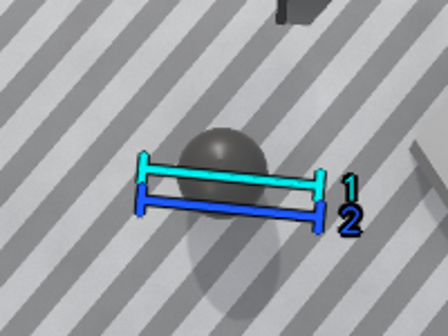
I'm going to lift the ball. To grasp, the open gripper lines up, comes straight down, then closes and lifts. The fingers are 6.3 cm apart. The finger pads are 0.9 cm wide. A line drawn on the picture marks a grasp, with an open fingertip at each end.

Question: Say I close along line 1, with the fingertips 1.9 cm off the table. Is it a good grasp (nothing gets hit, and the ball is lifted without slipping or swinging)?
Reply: Yes
